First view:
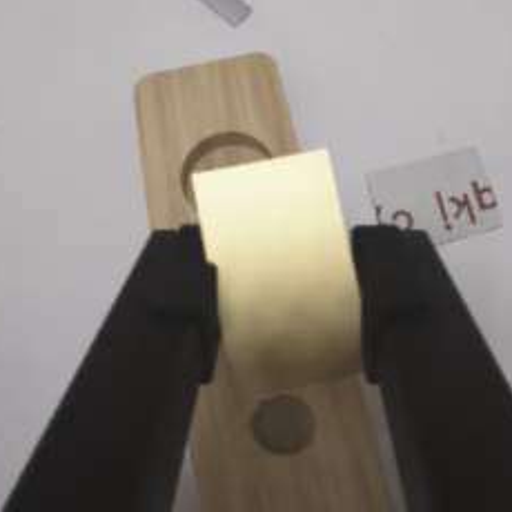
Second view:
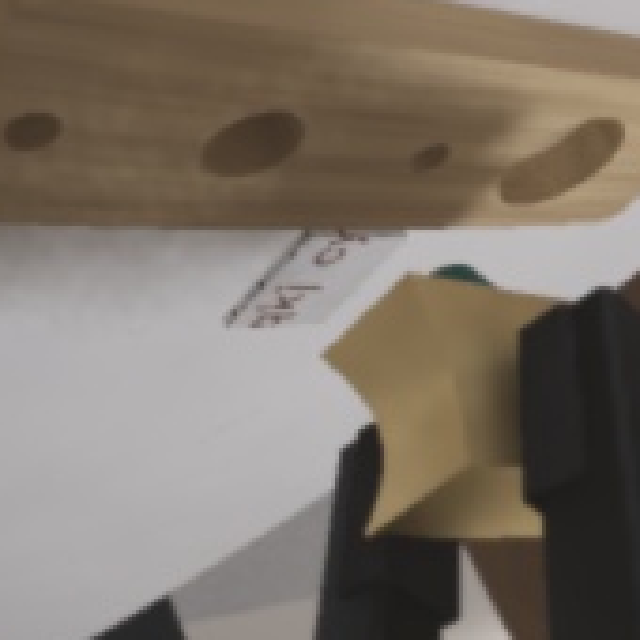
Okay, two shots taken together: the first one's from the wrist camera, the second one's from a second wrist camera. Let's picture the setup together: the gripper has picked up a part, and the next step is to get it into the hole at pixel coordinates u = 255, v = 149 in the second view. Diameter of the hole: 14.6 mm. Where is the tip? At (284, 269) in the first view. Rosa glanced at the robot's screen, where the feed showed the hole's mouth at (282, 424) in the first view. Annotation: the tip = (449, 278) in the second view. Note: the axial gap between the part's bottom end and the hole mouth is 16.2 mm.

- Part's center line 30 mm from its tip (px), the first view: (283, 273)
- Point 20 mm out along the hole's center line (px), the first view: (278, 429)
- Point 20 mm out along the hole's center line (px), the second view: (308, 278)
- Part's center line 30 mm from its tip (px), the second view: (508, 456)
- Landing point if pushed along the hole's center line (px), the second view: (406, 191)
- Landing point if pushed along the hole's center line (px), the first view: (287, 282)
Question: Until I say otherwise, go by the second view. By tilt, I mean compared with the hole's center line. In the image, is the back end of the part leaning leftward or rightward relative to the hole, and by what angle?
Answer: Leftward, 8°
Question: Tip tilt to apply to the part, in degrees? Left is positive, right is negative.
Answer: +8°
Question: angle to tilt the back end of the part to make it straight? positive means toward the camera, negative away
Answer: -10°
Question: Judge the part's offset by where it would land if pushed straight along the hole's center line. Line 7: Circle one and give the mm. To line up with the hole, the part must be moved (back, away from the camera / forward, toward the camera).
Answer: Forward, toward the camera, 29.9 mm
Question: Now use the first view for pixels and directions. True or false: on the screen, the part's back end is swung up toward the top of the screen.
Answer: False
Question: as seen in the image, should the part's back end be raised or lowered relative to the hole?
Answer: it should be raised.
